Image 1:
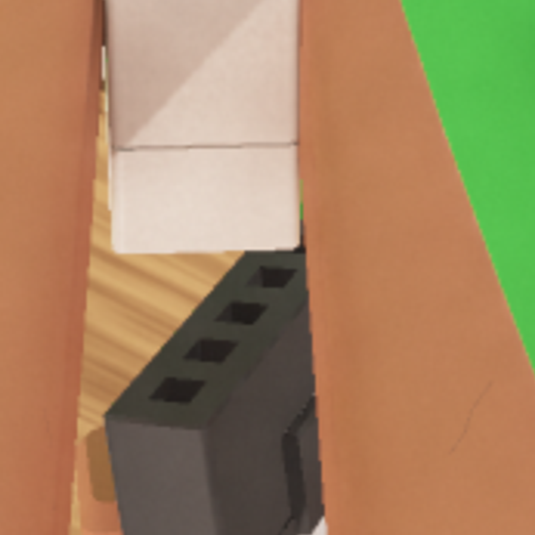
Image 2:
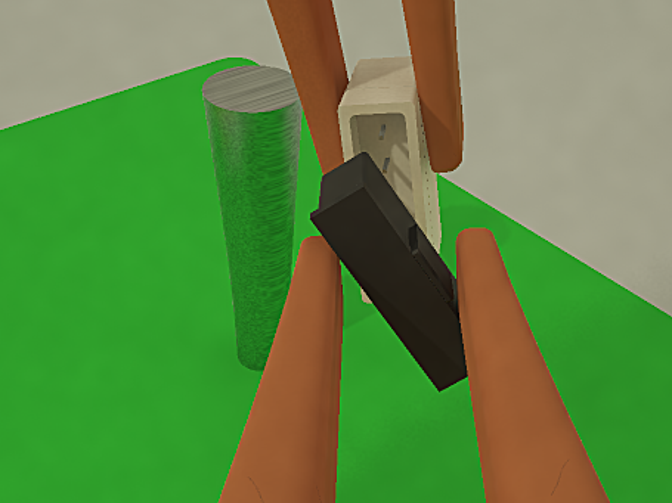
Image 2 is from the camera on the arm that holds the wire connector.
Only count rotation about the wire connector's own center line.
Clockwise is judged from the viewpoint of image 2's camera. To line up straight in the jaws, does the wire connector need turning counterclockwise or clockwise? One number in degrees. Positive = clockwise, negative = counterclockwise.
30

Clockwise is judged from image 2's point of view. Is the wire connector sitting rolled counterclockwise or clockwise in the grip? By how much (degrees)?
counterclockwise, 30°

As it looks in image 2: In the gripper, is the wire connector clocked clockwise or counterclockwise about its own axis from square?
counterclockwise
